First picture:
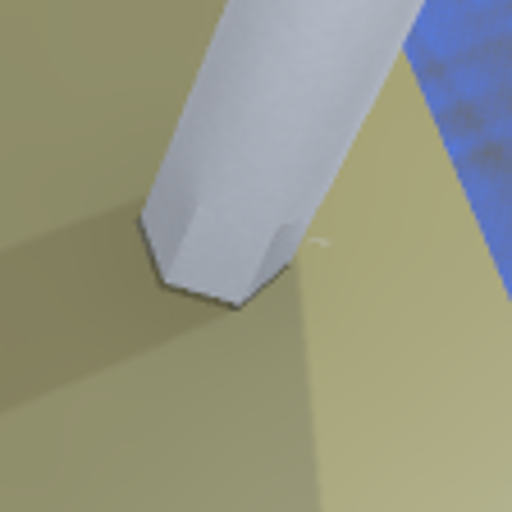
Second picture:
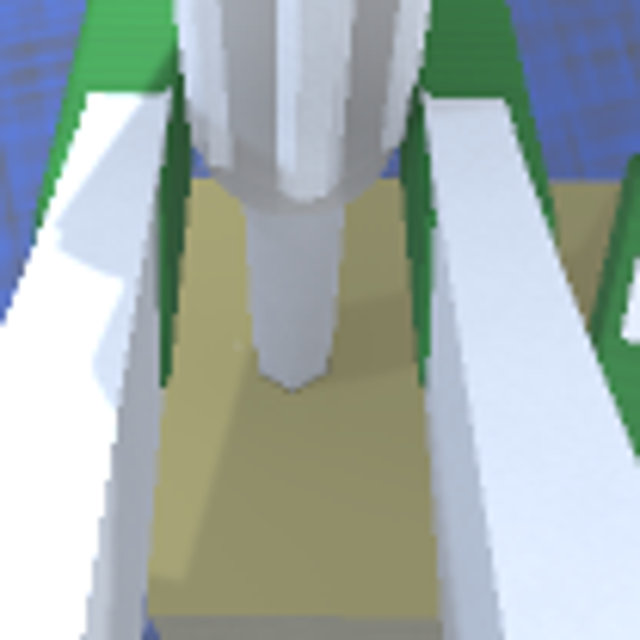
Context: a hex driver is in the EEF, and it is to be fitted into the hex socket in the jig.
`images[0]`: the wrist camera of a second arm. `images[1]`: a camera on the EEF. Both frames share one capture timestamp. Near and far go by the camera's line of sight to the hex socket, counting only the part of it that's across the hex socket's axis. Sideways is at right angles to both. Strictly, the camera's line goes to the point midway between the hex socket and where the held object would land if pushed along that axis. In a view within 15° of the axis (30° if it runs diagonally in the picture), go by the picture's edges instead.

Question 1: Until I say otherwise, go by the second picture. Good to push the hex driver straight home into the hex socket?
Yes. It's lined up and straight, so guide it straight in.
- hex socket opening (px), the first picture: x=212, y=242
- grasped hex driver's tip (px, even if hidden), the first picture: x=213, y=242
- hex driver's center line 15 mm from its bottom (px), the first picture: x=273, y=111
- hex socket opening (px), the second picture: x=292, y=354
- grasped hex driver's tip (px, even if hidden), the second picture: x=292, y=353
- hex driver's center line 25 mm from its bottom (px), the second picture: x=293, y=297
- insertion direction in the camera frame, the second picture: [-0.03, 0.31, 0.95]
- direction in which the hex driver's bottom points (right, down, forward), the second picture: [-0.04, 0.31, 0.95]
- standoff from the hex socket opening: 0 mm
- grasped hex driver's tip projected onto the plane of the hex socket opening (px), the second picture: x=292, y=353
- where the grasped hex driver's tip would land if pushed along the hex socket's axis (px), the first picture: x=213, y=243
